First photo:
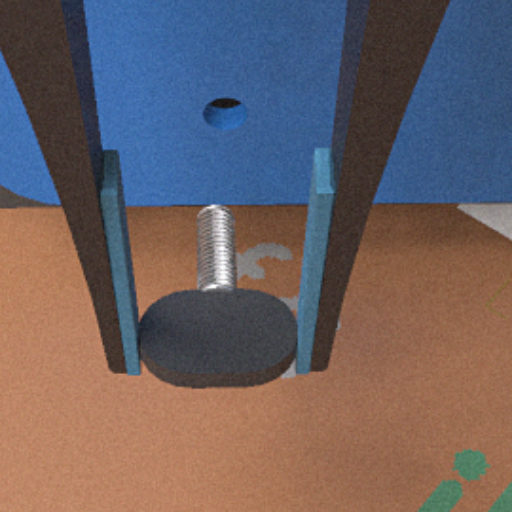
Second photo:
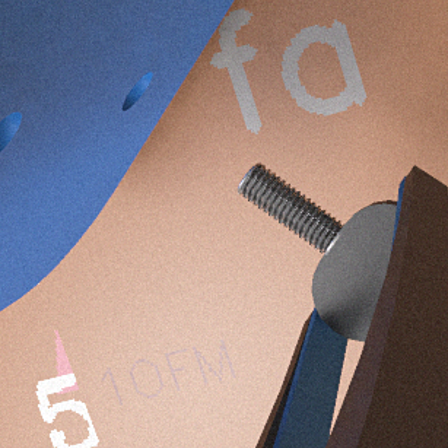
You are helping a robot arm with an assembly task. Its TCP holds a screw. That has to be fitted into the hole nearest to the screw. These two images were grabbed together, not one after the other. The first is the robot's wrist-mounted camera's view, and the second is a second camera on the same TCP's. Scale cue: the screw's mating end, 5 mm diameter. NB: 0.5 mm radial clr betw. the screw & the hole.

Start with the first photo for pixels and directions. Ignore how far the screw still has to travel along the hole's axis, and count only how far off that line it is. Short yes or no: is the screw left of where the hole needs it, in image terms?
Yes
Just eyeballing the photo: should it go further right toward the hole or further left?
It should go further right.
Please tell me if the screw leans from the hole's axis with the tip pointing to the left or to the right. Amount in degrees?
0.5° left
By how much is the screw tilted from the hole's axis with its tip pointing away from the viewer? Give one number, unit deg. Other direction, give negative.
7.0
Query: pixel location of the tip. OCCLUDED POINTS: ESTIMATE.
(215, 218)
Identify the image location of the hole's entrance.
(225, 113)
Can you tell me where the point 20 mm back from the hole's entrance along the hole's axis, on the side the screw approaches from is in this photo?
(226, 231)
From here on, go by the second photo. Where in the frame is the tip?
(248, 177)
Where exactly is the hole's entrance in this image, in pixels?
(137, 91)
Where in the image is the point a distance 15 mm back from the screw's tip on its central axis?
(343, 246)
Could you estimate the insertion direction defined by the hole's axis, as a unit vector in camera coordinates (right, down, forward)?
[-0.82, -0.57, -0.06]
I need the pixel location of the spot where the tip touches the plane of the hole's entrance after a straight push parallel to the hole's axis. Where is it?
(134, 99)
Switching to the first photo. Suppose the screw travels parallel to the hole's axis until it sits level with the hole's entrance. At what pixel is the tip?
(215, 117)
